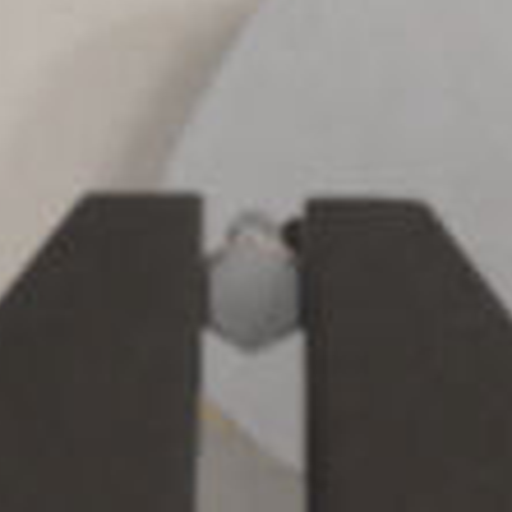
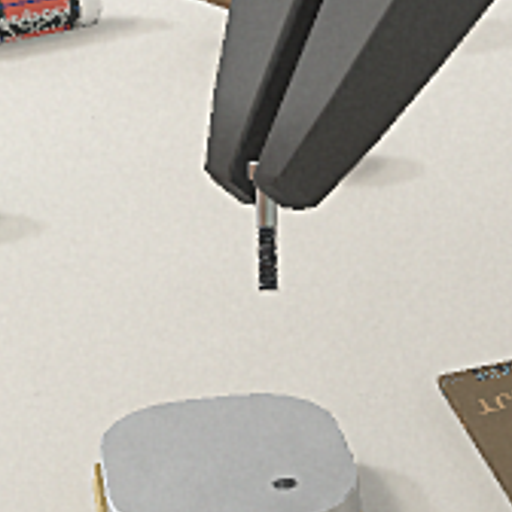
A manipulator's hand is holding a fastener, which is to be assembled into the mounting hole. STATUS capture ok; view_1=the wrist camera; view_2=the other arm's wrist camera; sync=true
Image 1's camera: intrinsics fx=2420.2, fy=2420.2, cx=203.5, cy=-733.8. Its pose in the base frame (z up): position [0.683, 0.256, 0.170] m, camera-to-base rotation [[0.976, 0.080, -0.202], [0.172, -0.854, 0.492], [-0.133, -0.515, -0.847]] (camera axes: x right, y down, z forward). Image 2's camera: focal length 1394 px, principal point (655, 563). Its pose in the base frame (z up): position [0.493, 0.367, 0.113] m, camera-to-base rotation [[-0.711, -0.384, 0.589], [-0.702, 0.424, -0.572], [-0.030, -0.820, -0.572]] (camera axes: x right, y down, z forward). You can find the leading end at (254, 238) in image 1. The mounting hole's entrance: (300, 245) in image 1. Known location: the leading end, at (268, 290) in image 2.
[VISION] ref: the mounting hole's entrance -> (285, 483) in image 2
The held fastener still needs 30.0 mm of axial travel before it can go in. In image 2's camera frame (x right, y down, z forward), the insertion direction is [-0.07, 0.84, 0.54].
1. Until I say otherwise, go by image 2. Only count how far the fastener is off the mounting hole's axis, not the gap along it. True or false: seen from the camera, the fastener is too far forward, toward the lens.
False

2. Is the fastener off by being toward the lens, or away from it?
Away from the lens, 3 mm.

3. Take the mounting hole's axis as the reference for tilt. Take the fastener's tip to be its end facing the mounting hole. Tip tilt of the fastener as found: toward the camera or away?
As found, the tip is tilted 15° toward the camera.

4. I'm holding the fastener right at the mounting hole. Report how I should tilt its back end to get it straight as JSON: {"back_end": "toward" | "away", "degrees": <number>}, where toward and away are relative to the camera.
{"back_end": "toward", "degrees": 15}
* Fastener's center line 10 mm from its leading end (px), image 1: (253, 269)
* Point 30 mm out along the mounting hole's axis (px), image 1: (215, 202)
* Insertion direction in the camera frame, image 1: [0.19, 0.43, 0.88]
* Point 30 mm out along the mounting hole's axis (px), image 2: (268, 297)
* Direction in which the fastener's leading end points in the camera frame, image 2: [-0.06, 0.96, 0.29]
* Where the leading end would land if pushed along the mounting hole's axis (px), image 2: (284, 474)
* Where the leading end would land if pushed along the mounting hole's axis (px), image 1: (333, 275)
